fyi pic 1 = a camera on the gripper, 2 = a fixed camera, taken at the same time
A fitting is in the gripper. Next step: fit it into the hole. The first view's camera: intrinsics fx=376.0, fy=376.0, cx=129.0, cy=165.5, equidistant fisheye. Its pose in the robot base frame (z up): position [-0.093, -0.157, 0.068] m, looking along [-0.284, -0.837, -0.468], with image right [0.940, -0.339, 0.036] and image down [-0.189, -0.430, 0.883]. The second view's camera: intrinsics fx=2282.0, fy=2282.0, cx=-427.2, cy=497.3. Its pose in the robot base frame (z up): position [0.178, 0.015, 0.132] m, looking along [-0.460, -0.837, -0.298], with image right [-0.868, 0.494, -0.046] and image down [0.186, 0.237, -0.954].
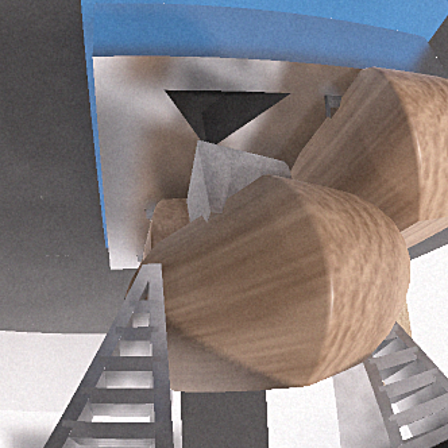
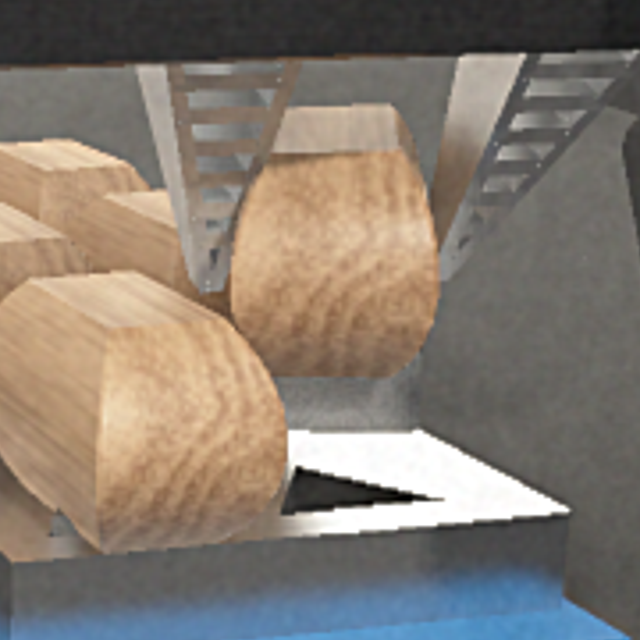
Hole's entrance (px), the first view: (222, 113)
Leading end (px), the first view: (224, 167)
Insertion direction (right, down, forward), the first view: [-0.04, -0.88, 0.47]
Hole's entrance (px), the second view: (341, 493)
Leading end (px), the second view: (327, 418)
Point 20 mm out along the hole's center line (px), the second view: (348, 370)
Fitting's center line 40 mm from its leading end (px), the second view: (332, 170)
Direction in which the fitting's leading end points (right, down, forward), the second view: [0.09, 0.94, 0.33]
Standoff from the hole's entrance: 10.7 mm
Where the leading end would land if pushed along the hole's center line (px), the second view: (323, 482)
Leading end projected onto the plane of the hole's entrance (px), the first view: (217, 128)
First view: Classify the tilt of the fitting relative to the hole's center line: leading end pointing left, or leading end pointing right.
Left
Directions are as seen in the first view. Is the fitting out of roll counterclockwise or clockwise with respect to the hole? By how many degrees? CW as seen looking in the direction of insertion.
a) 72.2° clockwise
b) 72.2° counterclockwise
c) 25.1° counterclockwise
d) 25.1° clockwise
d
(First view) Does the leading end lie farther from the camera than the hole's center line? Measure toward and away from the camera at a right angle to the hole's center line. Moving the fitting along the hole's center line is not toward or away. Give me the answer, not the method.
Yes
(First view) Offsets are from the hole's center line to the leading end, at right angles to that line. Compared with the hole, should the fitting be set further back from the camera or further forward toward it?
Further forward
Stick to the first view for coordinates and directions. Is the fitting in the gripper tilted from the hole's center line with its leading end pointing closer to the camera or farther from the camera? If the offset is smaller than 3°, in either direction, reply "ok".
ok
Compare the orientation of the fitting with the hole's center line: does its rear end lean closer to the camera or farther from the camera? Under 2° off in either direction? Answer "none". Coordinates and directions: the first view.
none
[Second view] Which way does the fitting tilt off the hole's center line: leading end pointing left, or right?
Right
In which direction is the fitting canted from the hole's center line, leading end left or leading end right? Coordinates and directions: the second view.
Right
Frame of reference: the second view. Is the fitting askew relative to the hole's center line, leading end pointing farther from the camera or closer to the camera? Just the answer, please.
Farther
